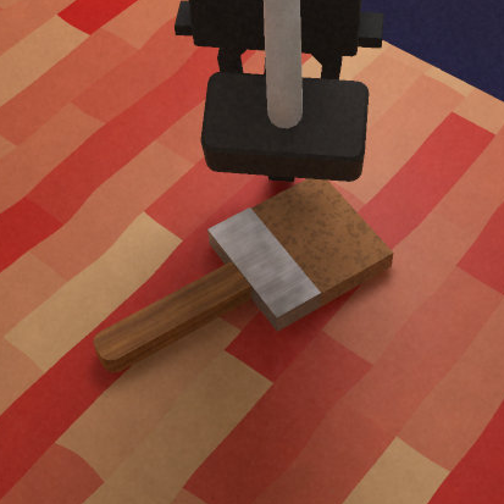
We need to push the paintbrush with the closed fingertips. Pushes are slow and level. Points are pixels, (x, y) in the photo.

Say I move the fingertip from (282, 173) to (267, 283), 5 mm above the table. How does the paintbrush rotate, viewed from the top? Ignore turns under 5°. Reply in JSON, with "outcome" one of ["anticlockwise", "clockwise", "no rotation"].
{"outcome": "clockwise"}
